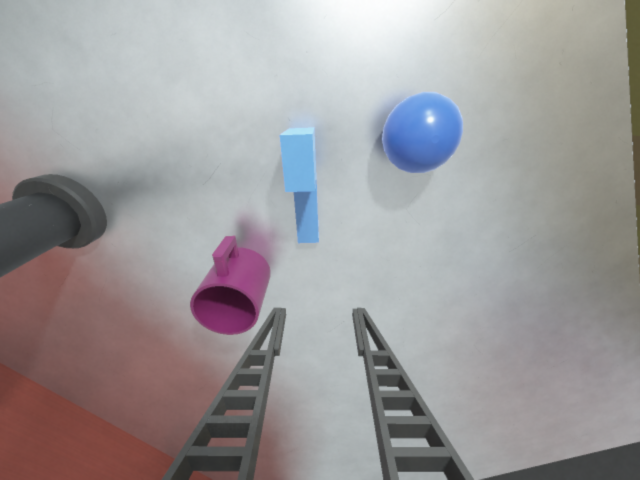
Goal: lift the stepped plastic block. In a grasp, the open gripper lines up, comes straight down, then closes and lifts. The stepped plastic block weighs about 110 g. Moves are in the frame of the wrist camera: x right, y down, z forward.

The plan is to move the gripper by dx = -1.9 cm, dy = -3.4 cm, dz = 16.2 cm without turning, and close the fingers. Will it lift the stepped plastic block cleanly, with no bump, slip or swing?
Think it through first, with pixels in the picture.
Open fingertips: (288, 242) and (318, 242)
Their height above the table: 3.5 cm
Way in: clear.
Between the pads: nothing. They close 2.1 cm short of it.
Answer: No.
